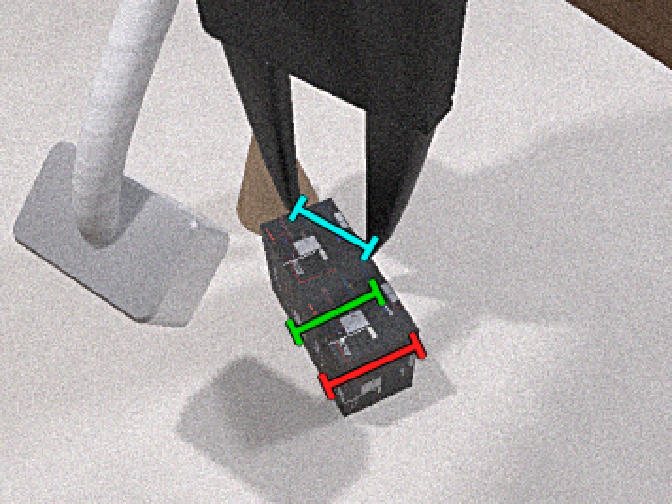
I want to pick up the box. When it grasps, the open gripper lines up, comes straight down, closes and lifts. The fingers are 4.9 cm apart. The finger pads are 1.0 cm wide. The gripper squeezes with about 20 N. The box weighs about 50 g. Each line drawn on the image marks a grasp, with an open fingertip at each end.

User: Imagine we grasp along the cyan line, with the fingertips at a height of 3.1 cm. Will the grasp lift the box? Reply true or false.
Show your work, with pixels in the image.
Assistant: Open fingertips: [297, 208] and [369, 248]
Way in: clear.
The fingers overlap it by 2.4 cm from their tips.
They meet a corner or a slope.
That's too steep for friction to hold.
Answer: false
